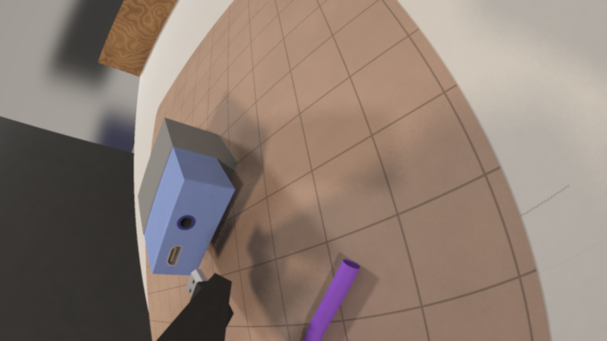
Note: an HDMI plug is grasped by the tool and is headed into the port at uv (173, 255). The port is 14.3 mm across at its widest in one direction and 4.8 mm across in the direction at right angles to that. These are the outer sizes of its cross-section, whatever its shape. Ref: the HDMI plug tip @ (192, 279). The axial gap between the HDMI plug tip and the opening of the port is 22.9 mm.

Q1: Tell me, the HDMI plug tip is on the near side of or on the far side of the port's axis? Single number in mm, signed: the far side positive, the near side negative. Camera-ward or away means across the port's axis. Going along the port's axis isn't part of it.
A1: -7
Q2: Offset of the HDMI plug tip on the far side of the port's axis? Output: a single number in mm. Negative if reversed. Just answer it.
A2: -7
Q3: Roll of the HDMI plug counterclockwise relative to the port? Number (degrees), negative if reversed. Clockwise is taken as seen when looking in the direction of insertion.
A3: 0.0
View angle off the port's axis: 48.6 degrees
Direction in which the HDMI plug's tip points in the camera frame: [-0.63, -0.47, 0.62]
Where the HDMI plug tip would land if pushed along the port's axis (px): (180, 245)
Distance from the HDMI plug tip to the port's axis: 8 mm
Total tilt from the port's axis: 6.6 degrees
